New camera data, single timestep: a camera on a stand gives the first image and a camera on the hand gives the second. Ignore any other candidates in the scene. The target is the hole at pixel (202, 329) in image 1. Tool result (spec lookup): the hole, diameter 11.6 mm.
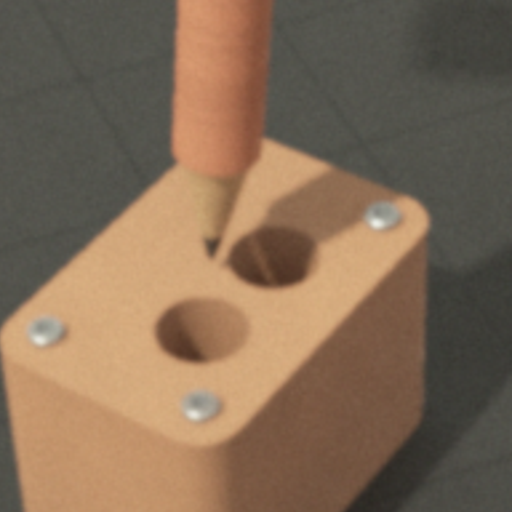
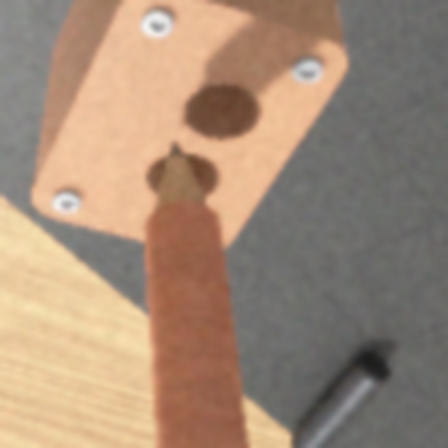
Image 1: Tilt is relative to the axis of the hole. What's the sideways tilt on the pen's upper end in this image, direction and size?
Right, 5°

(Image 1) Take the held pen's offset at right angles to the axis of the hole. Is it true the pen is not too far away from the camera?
No

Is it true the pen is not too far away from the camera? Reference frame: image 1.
No

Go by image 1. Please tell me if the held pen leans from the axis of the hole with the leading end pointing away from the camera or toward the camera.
Toward

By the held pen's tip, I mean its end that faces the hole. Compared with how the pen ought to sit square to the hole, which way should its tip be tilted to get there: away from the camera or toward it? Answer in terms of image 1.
Away from the camera
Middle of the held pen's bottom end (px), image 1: (211, 256)
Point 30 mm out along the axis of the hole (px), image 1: (189, 133)
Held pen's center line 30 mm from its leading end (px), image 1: (223, 53)
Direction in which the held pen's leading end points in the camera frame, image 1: [-0.03, 0.74, 0.67]
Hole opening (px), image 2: (183, 178)
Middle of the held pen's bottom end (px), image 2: (174, 143)
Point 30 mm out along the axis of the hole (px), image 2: (181, 345)
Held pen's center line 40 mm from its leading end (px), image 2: (195, 374)
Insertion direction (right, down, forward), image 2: [-0.02, -0.65, 0.76]
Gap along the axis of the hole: 2.5 mm
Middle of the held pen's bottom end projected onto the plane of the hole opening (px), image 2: (175, 131)
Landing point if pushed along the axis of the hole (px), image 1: (212, 272)

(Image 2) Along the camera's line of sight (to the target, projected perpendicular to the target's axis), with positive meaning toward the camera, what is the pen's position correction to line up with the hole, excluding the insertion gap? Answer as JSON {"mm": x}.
{"mm": -10.2}

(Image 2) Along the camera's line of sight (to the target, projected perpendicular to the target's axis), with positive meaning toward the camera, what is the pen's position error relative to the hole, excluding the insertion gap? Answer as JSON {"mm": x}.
{"mm": 10.2}
